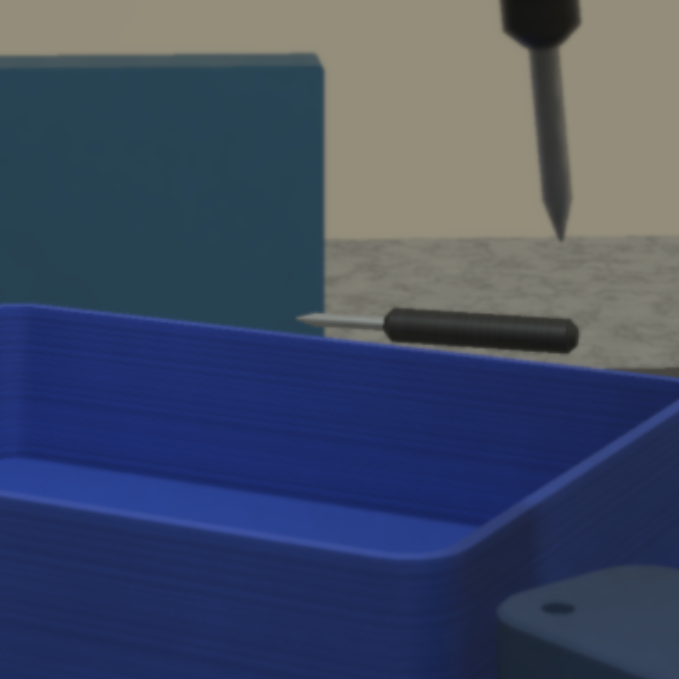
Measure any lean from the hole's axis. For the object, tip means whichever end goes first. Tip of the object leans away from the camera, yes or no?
Yes
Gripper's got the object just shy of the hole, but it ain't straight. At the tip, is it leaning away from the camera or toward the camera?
Away
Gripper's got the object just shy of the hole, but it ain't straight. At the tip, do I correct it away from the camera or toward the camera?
Toward
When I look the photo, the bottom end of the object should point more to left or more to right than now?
left
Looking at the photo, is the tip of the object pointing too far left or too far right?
It's pointing too far right.
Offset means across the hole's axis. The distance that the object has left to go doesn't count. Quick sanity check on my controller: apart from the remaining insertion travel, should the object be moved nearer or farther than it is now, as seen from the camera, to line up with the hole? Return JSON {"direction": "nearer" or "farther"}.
{"direction": "farther"}
